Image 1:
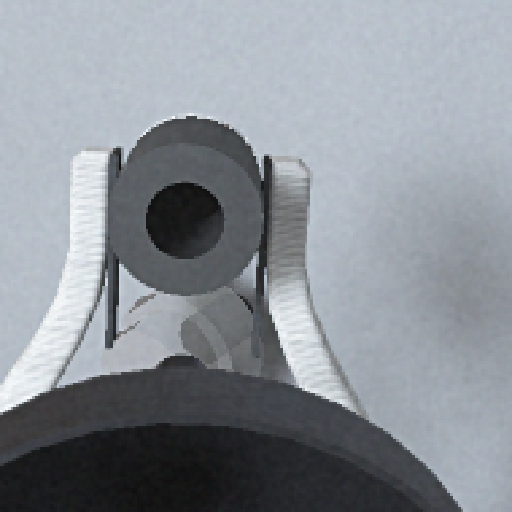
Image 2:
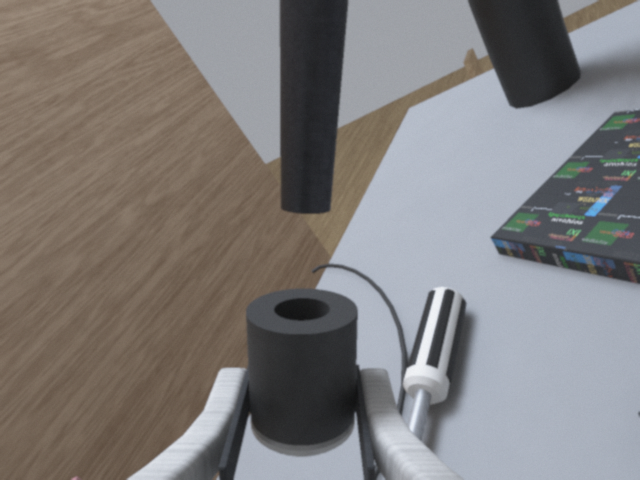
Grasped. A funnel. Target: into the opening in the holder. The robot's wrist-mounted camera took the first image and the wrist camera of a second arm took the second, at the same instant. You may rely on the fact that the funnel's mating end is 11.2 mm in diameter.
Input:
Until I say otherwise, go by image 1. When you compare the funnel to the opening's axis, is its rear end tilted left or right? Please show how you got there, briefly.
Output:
Leading end at [181, 383]
30 mm back along its center line: [180, 472]
If it were straight, that would be at [169, 472]
The difference has a component of 11.2 px right
At about 8.14 px/mm, that's 11.2 / 8.14 = 1.4 mm
Its rear end leans asin(1.4 / 30) = 3° that way, so its leading end points left
So: right
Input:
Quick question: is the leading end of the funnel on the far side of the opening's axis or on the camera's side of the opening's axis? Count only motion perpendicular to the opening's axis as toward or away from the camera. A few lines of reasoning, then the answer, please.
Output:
Image 1: leading end at [181, 383], opening at [184, 221]
Image 2: leading end at [305, 208], opening at [302, 308]
Let g be the gap along the axis, d the offset away from image 1's camera, and s the offset to the right in image 1
s ≈ 3.4 mm
In image 1 it looks 23.3 mm out along the axis: 0.25 g + 0.97 d - 0.03 s = 23.3
In image 2 it looks 17.6 mm out along the axis: 0.92 g - 0.4 d - 0.06 s = 17.6
Solving: g = 26.8 mm, d = 17.2 mm
So: far side
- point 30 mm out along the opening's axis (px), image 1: [174, 272]
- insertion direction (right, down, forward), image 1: [0.03, -0.27, 0.96]
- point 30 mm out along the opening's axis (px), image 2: [300, 178]
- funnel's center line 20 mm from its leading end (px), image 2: [310, 91]
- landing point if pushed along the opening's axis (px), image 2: [306, 345]
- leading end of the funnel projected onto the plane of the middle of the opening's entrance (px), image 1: [189, 323]
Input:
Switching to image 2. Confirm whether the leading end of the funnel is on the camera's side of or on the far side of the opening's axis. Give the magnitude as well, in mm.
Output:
17.6 mm to the camera's side
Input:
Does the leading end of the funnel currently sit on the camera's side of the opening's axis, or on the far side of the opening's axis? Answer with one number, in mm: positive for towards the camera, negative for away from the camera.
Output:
17.6
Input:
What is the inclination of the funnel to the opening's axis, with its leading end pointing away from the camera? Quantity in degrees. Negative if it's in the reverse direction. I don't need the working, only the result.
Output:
0
